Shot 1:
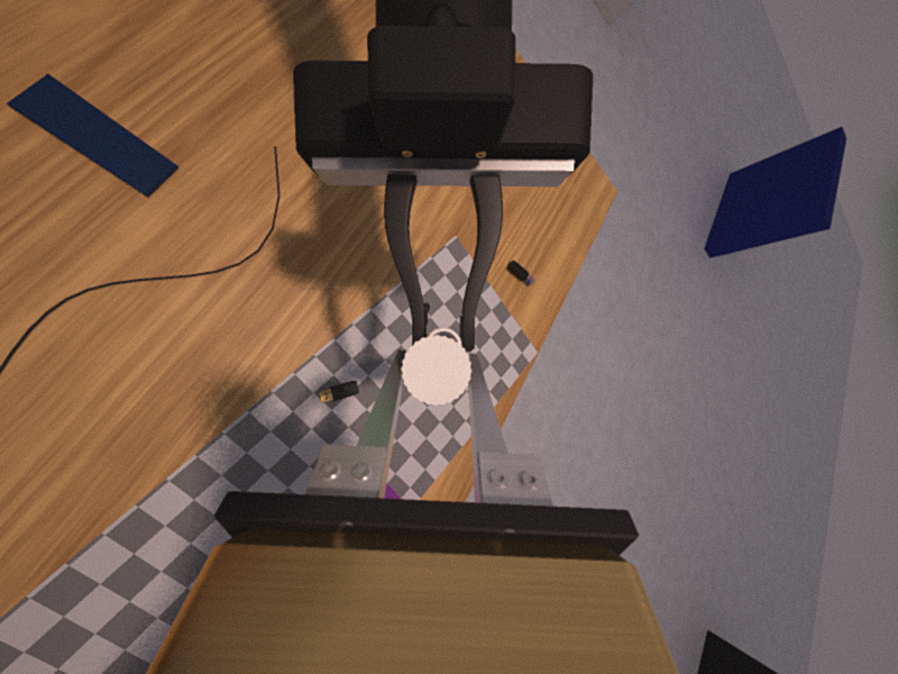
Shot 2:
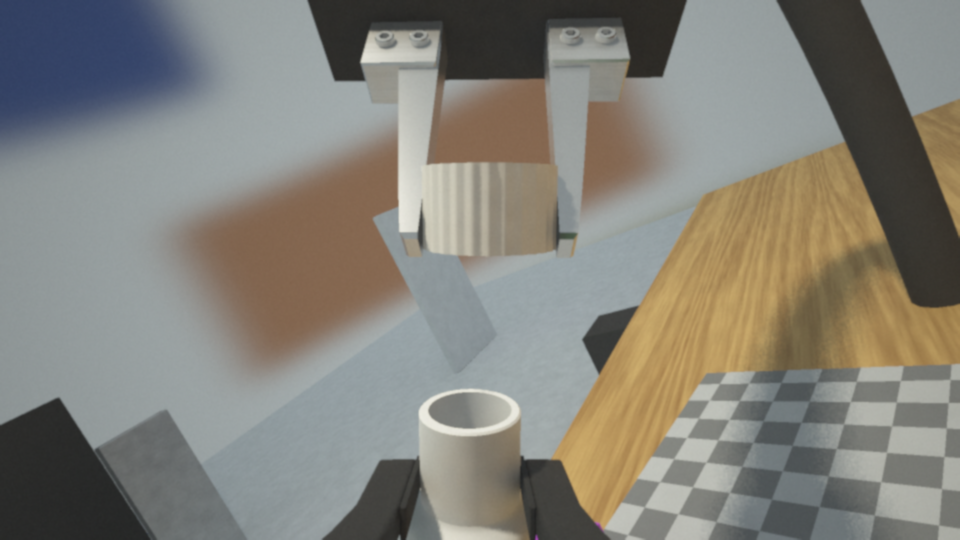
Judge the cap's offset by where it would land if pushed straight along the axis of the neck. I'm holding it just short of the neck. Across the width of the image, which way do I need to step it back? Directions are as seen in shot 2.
To the left.
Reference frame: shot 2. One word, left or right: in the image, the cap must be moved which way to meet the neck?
left
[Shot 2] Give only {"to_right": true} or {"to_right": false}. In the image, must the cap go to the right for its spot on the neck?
{"to_right": false}
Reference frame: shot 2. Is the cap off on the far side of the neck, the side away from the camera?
Yes
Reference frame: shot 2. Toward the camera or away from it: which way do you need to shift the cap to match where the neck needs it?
Toward
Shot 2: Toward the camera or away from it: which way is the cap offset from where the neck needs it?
Away
